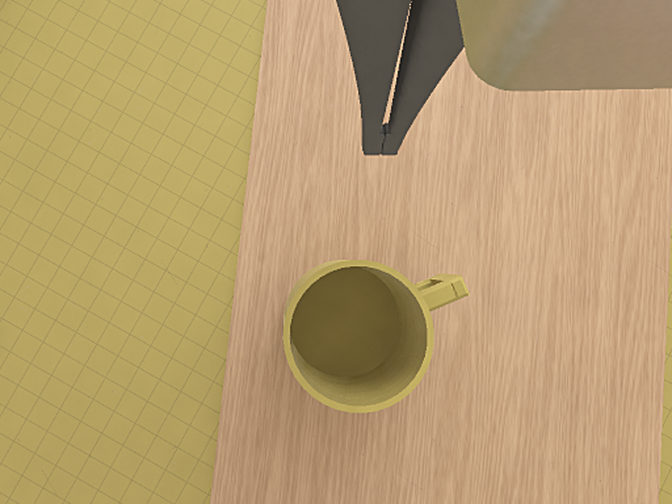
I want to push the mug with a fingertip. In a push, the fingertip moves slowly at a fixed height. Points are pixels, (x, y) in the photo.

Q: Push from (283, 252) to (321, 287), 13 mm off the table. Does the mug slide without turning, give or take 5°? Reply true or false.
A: true
